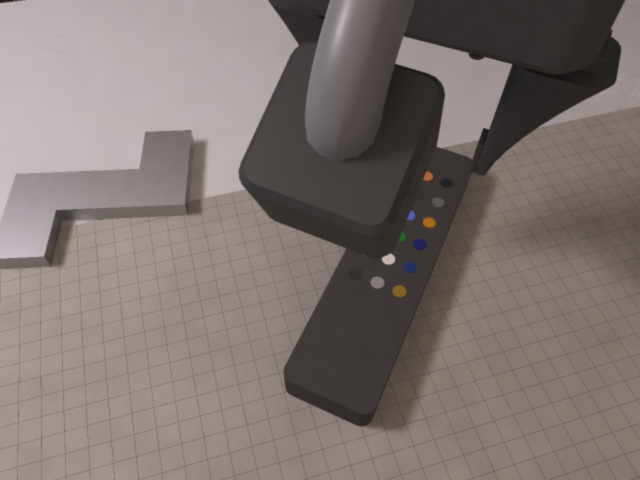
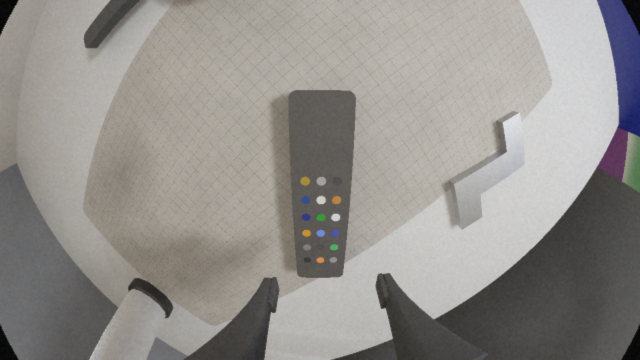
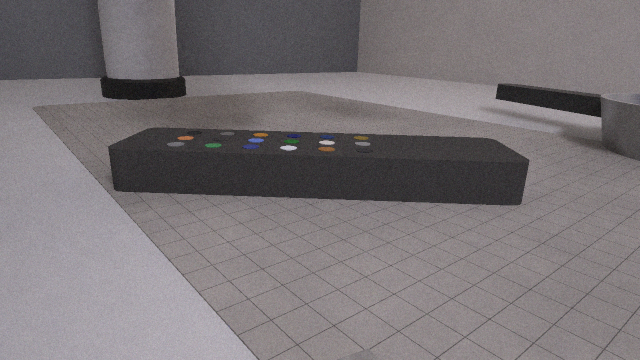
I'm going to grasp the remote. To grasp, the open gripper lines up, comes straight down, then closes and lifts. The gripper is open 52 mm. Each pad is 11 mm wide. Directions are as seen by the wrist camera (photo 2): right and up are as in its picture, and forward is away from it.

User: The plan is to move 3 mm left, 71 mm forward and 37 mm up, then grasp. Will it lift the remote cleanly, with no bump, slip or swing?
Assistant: Yes

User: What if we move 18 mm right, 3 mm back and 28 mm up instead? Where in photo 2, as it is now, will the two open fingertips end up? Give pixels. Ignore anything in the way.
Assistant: (311, 235) and (413, 229)

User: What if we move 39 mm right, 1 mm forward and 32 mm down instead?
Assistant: (349, 328) and (430, 315)

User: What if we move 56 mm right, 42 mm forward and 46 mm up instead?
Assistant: (369, 192) and (434, 189)

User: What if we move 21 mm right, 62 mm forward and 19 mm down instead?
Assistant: (318, 269) and (380, 265)

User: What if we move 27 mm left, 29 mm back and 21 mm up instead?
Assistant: (201, 261) and (328, 266)

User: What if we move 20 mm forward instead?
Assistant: (284, 268) and (368, 265)

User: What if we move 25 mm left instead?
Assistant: (235, 279) and (330, 281)

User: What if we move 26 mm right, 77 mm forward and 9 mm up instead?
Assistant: (324, 233) and (383, 230)
